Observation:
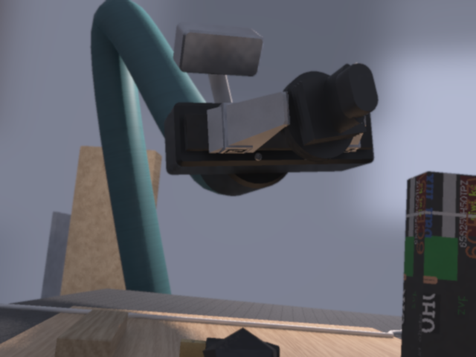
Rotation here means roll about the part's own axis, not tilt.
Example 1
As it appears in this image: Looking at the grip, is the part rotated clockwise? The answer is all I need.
no
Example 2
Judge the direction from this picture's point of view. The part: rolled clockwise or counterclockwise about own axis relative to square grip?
counterclockwise
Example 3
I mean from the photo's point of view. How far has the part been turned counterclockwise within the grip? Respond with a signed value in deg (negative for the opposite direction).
+8
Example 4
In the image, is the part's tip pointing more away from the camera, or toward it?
toward
